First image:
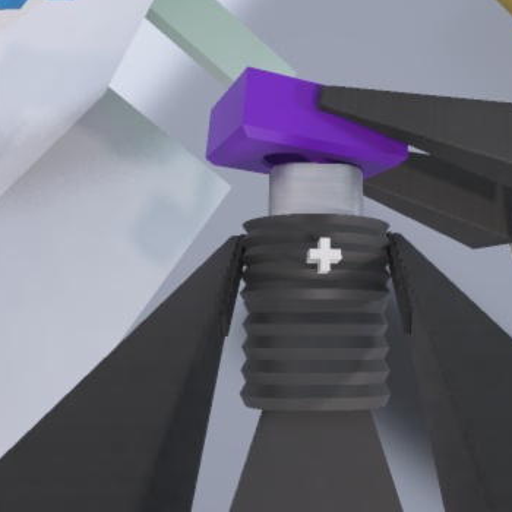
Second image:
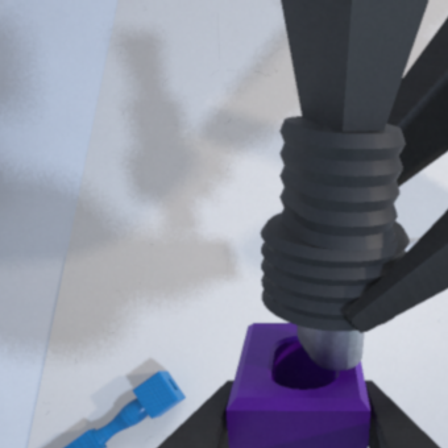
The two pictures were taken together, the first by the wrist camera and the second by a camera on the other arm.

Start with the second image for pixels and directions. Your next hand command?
Swing the held part's rear end 3 degrees away from the camera, pivoting on its leading end. Twist it 20 degrees clockwise, as seen from its rear end. Move the held part 7.0 mm left and 2.0 mm toward the camera. Then slide it straight in.

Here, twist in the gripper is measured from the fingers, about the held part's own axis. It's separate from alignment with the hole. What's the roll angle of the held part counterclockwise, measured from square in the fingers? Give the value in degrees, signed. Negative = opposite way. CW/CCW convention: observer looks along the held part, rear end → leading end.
-5

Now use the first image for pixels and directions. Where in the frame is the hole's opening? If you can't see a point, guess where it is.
[312, 166]

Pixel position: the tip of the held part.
[316, 170]

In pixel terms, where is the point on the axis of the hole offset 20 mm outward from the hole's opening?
[308, 234]

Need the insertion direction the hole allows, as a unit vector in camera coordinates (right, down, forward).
[0.05, -0.96, 0.28]

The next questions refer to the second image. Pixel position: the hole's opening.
[303, 359]

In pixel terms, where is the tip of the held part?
[328, 347]

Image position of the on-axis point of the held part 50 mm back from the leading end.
[337, 169]

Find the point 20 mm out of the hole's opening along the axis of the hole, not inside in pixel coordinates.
[303, 295]

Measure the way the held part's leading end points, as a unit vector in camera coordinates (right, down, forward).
[-0.02, 0.89, 0.45]

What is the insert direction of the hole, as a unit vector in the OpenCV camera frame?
[0.00, 0.91, 0.41]

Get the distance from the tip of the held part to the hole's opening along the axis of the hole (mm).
3.1 mm

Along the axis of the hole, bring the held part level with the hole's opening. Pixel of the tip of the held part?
[328, 356]

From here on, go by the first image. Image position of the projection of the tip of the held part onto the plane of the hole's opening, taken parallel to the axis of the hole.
[316, 159]
